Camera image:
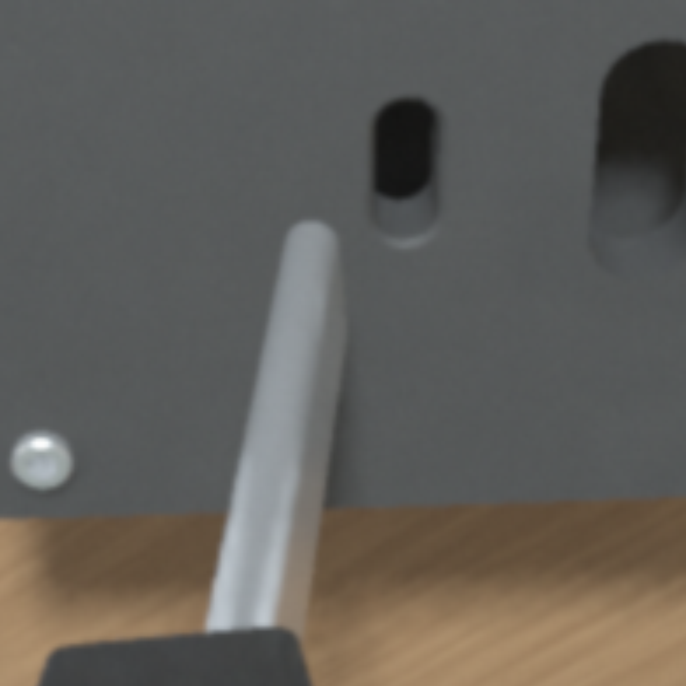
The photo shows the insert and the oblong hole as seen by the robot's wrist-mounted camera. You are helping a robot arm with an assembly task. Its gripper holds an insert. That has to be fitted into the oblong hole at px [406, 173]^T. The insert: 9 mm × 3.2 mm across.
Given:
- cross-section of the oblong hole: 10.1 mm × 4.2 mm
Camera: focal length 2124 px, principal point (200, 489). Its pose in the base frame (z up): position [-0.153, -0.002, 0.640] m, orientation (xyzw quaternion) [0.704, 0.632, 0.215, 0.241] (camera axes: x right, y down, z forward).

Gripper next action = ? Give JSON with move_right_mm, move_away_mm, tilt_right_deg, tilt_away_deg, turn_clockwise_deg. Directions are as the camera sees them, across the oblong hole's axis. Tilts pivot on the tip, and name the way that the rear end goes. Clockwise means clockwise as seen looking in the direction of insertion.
{"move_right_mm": 6.2, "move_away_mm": -1.0, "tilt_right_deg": 7, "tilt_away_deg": 4, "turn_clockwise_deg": 4}

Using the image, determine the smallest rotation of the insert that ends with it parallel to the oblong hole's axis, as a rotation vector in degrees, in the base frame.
[-7, 4, 0]

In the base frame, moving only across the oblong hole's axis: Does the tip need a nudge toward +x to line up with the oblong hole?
No

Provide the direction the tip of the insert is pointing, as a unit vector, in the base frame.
[0.06, 0.12, -0.99]

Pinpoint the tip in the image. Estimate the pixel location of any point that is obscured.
(317, 284)

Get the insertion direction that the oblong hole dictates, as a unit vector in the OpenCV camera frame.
[0.00, -0.61, 0.79]

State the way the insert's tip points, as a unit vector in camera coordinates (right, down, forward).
[0.13, -0.57, 0.81]

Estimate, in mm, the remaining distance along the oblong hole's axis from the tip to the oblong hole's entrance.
10 mm

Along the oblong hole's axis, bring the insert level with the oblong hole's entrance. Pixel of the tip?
(310, 199)
